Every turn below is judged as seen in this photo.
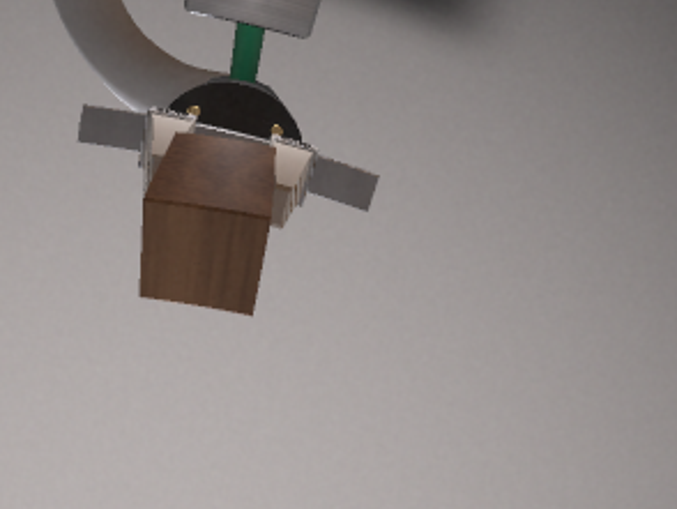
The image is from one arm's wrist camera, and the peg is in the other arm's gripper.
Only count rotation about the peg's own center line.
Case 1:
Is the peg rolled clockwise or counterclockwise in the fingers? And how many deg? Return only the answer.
counterclockwise, 5°

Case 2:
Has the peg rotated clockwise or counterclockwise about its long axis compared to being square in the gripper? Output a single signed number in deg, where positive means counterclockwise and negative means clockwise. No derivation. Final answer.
+5
